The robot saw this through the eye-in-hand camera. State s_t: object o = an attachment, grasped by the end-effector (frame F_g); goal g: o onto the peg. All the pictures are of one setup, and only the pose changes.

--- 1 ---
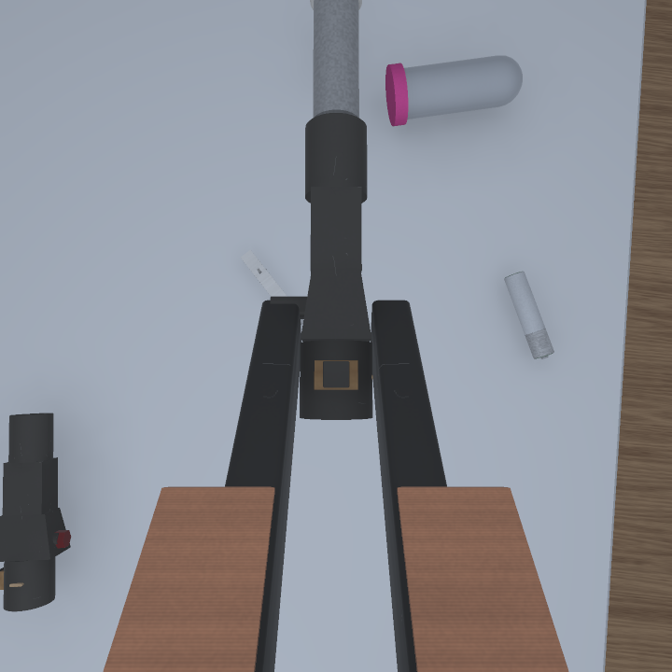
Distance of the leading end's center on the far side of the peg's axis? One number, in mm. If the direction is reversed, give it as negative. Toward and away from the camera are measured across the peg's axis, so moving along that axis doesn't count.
0.0

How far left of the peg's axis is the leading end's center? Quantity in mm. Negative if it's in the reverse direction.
0.0

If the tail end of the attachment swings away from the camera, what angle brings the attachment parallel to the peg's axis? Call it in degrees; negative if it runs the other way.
0

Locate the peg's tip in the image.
(336, 121)

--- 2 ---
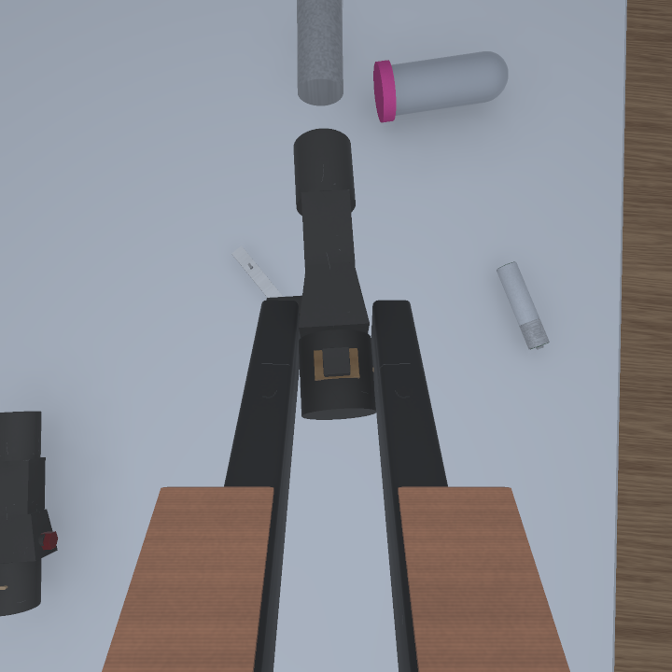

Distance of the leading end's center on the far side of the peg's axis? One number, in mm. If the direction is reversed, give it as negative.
+12.2

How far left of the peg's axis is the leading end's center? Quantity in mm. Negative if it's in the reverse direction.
-0.3

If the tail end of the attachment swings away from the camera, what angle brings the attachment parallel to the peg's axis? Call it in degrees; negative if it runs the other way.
+8

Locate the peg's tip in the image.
(320, 93)

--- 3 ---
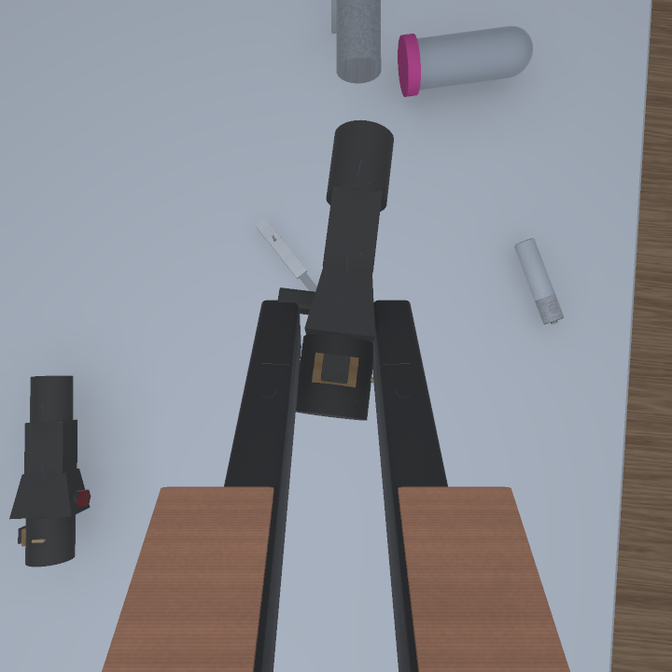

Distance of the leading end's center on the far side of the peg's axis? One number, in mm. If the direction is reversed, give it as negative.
+1.9

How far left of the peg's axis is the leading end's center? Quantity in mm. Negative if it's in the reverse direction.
-1.6

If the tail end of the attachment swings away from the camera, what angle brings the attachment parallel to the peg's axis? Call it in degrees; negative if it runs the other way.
+5

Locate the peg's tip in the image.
(358, 71)

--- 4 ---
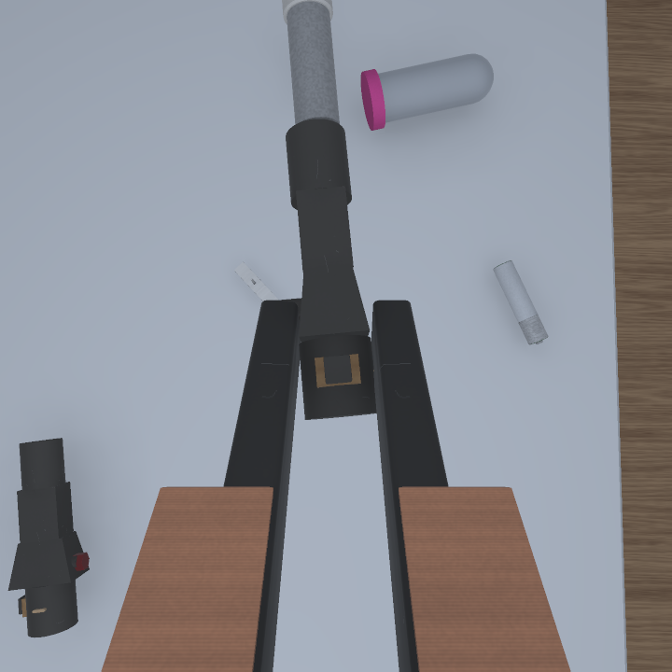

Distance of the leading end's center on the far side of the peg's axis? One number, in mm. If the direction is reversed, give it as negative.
-1.5

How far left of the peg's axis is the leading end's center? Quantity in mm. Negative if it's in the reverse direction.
+0.9

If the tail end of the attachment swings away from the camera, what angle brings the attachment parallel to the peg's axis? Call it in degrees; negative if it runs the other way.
+3

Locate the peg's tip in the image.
(317, 128)

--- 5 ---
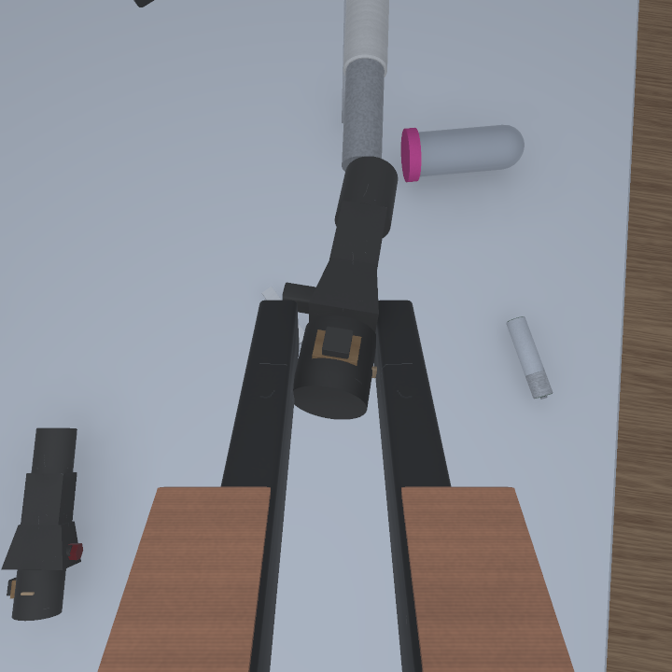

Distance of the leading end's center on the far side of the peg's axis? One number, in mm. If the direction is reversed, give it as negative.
+0.2

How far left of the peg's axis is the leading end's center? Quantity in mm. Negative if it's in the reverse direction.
-3.5

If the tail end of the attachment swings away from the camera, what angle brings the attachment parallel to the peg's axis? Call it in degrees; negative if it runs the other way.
+19

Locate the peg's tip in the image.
(361, 166)

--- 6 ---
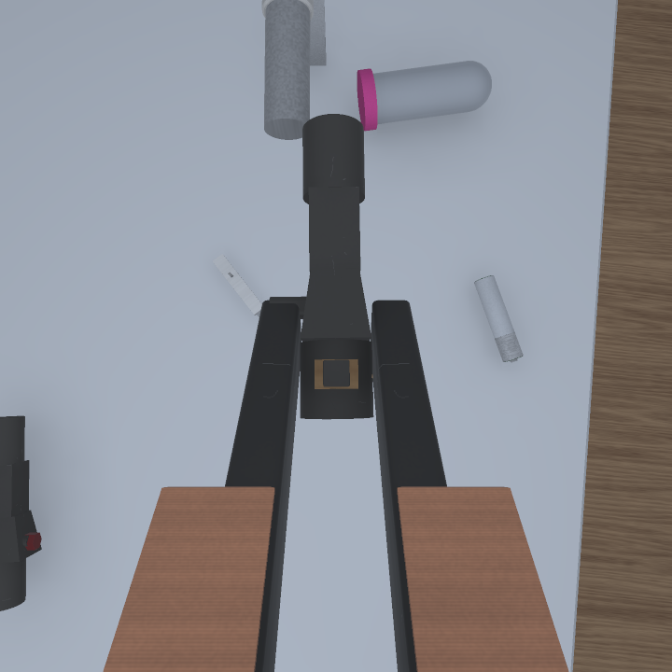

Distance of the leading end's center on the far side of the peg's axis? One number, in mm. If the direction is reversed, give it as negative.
-1.8

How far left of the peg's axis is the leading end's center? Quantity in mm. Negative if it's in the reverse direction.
-14.0

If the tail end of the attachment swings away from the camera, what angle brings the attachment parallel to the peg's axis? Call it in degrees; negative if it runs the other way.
+1

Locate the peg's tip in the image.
(286, 129)

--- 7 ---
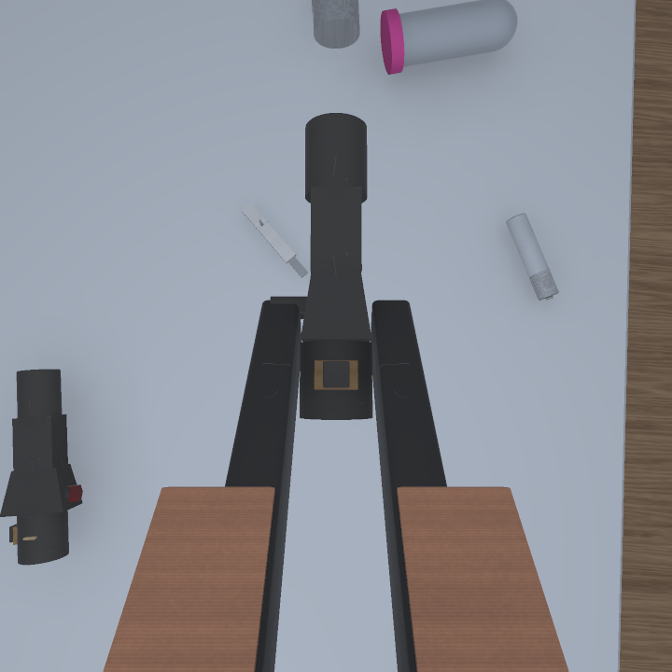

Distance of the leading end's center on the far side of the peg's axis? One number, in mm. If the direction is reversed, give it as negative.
+2.5

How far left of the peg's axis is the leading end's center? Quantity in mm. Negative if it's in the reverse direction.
+1.3

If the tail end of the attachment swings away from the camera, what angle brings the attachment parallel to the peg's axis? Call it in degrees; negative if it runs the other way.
0

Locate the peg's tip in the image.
(336, 34)

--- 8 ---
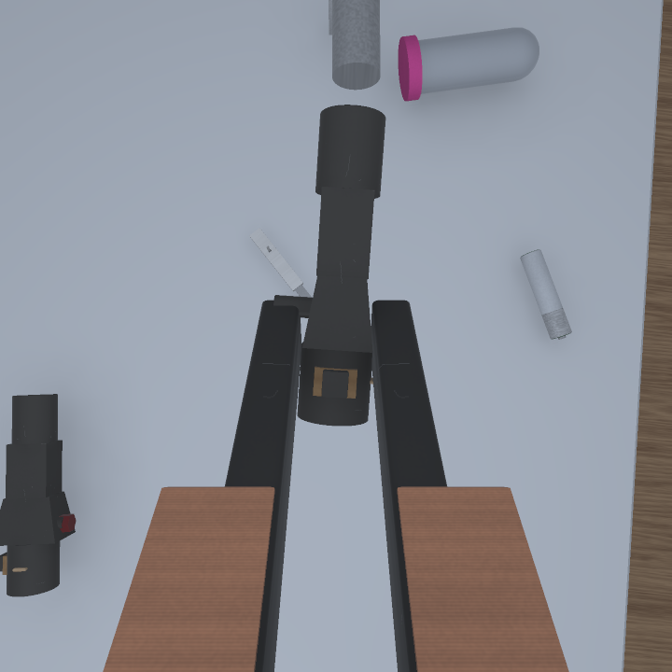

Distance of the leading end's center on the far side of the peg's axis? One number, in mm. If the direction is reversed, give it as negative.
-2.3

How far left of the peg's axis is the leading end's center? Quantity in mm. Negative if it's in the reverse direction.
+0.9

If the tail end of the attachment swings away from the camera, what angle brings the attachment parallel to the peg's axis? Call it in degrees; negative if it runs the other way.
-10

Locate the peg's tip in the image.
(356, 76)
